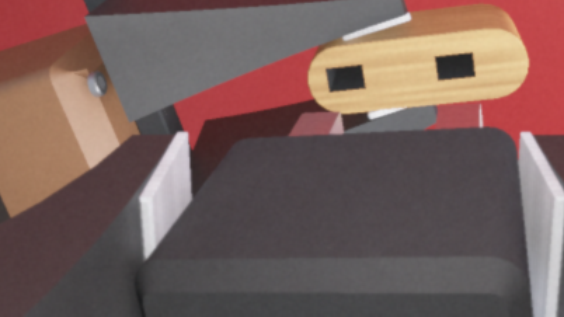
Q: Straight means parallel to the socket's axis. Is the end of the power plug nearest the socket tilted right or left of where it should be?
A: right

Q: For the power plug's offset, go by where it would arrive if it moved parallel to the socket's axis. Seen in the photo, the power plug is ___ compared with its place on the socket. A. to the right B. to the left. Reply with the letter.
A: B

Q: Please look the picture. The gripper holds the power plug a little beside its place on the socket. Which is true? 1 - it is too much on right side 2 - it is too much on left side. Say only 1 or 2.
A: 2

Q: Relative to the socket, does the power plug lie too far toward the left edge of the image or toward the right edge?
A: It lies too far toward the left edge.

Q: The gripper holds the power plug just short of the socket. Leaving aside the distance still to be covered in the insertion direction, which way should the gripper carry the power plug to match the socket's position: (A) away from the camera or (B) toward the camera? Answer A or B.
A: A

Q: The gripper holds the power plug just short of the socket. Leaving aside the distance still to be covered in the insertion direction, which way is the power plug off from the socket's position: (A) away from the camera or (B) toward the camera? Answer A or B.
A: B

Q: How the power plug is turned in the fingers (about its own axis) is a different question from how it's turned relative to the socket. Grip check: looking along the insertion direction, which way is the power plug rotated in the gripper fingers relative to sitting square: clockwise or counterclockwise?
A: Counterclockwise

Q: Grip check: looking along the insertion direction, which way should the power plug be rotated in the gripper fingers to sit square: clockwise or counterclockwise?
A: Clockwise
